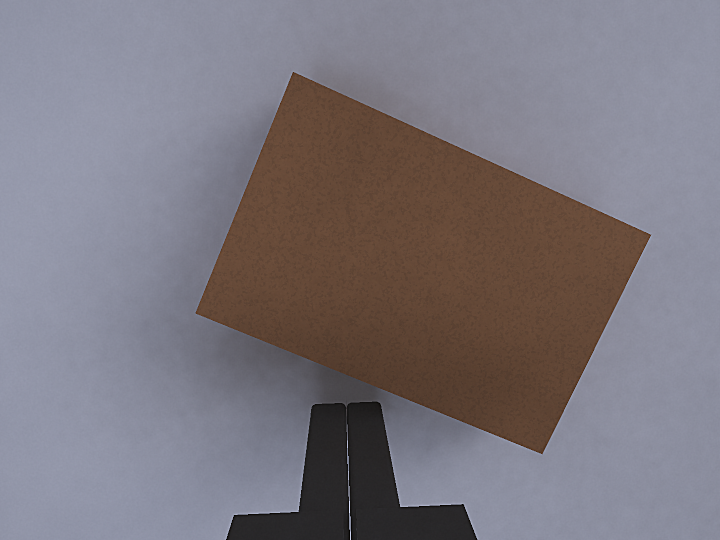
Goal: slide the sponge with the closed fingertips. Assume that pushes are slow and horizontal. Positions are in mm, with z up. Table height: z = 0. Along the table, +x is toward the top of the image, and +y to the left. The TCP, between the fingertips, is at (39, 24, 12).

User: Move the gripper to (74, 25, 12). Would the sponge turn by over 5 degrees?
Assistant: Yes
